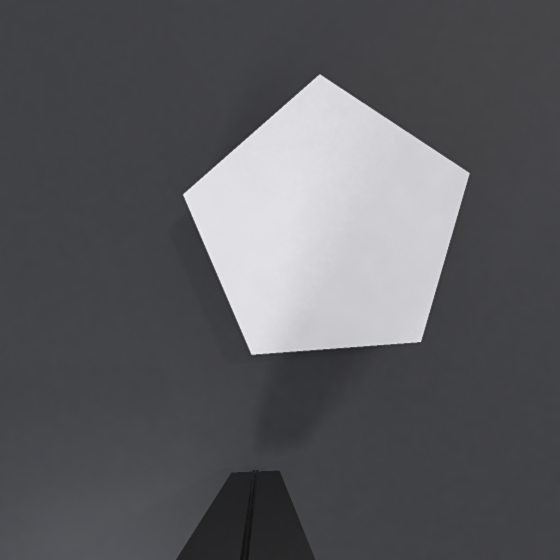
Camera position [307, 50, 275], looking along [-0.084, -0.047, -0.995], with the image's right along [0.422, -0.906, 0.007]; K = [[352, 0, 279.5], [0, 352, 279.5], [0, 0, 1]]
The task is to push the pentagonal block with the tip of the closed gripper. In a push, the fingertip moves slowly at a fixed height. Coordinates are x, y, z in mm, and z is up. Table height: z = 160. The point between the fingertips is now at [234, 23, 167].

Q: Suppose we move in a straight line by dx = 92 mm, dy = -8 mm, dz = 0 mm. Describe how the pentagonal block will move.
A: It slides, and turns counterclockwise by about 30° (seen from above).

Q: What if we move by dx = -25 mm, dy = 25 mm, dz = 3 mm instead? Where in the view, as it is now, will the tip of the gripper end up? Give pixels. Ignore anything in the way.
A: [151, 528]
